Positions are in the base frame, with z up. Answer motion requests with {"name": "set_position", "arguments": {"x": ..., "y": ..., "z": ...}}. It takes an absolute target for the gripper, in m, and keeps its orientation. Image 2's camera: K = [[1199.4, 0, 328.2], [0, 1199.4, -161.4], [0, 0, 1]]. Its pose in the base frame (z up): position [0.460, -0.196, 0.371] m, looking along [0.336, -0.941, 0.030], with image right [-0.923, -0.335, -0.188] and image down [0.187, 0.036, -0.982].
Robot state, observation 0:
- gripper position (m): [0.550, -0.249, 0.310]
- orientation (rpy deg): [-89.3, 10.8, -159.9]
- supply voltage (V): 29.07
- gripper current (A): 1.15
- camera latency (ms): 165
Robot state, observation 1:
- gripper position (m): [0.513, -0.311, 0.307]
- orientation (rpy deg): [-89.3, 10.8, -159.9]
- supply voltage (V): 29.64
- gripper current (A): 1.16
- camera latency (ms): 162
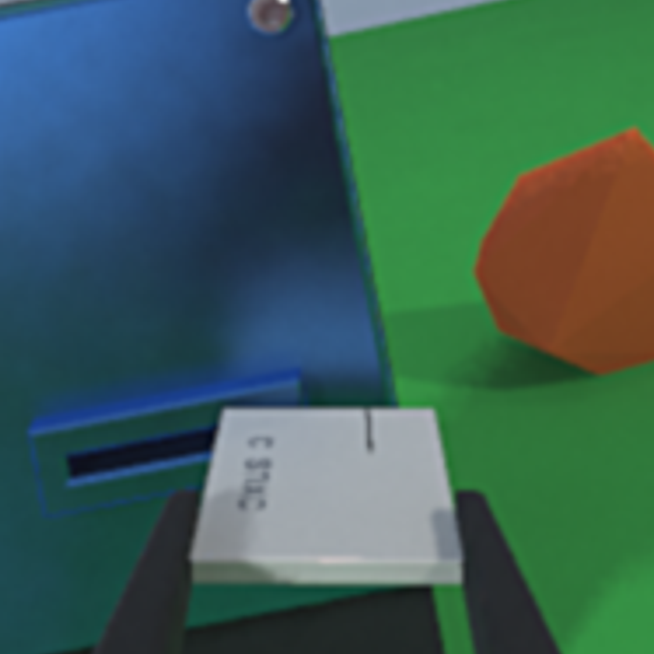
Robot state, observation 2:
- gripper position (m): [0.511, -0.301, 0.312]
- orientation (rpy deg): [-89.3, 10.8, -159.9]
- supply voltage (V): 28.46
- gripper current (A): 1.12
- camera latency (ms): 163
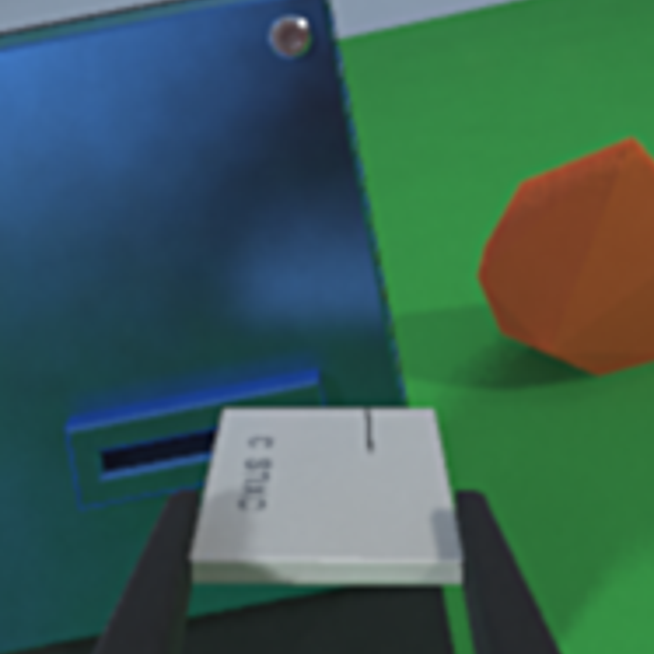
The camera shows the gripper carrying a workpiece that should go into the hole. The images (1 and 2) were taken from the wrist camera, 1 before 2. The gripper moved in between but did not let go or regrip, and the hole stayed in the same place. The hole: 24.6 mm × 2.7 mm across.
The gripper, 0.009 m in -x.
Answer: {"name": "set_position", "arguments": {"x": 0.502, "y": -0.301, "z": 0.312}}
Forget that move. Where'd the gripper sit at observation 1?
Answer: [0.513, -0.311, 0.307]
